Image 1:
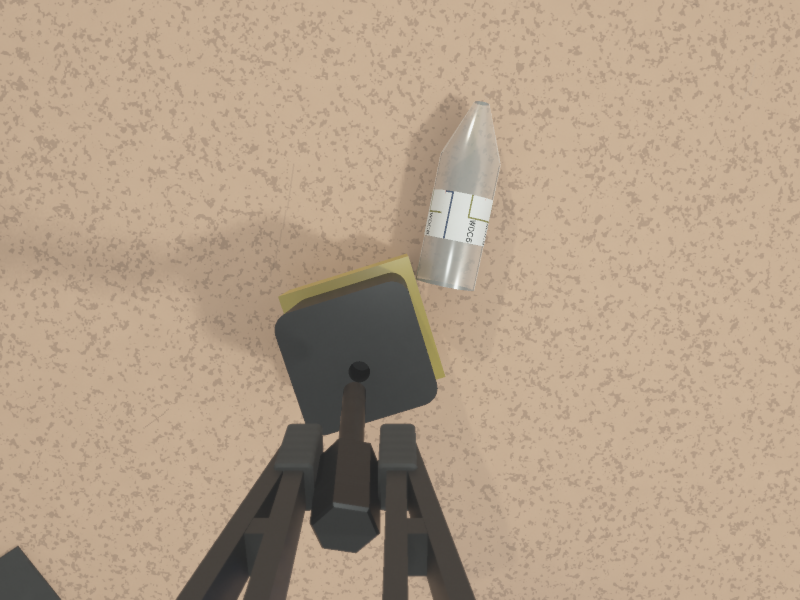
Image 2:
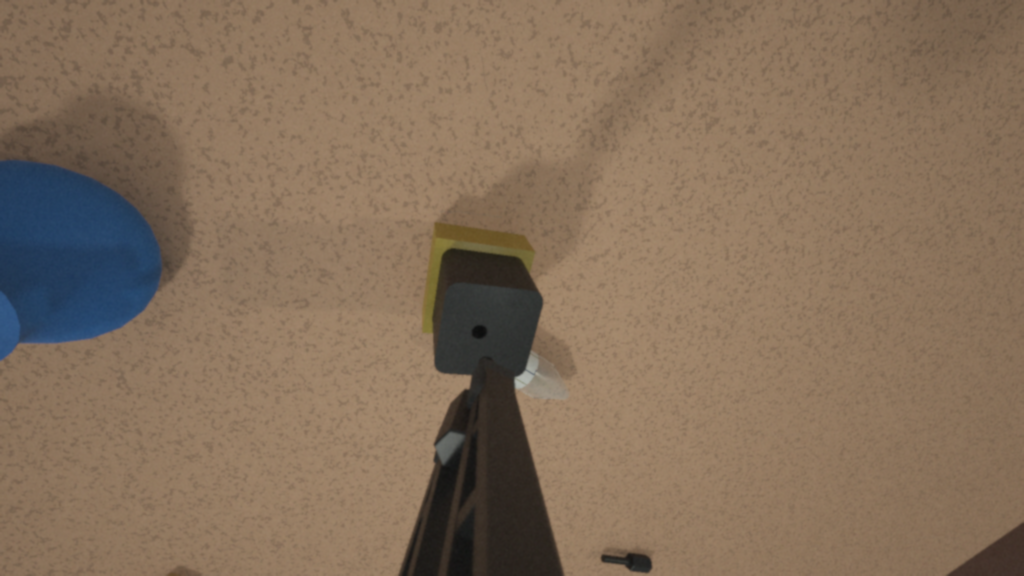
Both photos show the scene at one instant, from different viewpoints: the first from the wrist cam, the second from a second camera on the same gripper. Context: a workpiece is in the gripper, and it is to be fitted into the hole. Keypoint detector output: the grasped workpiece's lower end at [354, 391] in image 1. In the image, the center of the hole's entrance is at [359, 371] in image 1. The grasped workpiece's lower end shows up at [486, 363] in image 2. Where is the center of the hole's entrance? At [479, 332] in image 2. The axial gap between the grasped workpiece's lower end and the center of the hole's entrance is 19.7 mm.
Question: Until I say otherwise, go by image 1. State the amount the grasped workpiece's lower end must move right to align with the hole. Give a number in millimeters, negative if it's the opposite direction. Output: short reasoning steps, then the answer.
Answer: Tip at [354, 391], hole at [359, 371]
Gap along the axis ≈ 19.7 mm
Pushed straight in, it lands at [359, 371]
Its miss has a component of 0.1 px left
Scale that way ≈ 3.71 px/mm
Offset = 0.1 / 3.71 = 0.0 mm
So: 0.0
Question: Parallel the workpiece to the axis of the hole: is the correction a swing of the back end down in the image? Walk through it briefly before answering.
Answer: Tip at [354, 391]
30 mm back along its center line: [348, 480]
If it were straight, that would be at [344, 435]
The difference has a component of 47.2 px down in the image
At about 5.12 px/mm, that's 47.2 / 5.12 = 9.2 mm
Its back end leans asin(9.2 / 30) = 18° that way, so its tip points up in the image
So: no
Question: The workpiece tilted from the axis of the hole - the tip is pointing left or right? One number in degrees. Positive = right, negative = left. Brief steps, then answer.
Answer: Tip at [354, 391]
30 mm back along its center line: [348, 480]
If it were straight, that would be at [344, 435]
The difference has a component of 2.6 px right
At about 5.34 px/mm, that's 2.6 / 5.34 = 0.5 mm
Its back end leans asin(0.5 / 30) = 1° that way, so its tip points left
So: -1
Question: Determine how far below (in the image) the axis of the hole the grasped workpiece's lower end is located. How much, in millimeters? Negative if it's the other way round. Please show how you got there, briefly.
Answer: Tip at [354, 391], hole at [359, 371]
Gap along the axis ≈ 19.7 mm
Pushed straight in, it lands at [359, 371]
Its miss has a component of 0.1 px up in the image
Scale that way ≈ 3.63 px/mm
Offset = 0.1 / 3.63 = 0.0 mm
So: 0.0
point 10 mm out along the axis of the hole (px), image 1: [357, 381]
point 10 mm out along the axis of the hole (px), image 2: [482, 347]
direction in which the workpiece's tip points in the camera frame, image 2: [0.09, -0.32, 0.94]
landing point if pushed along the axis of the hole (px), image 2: [479, 331]
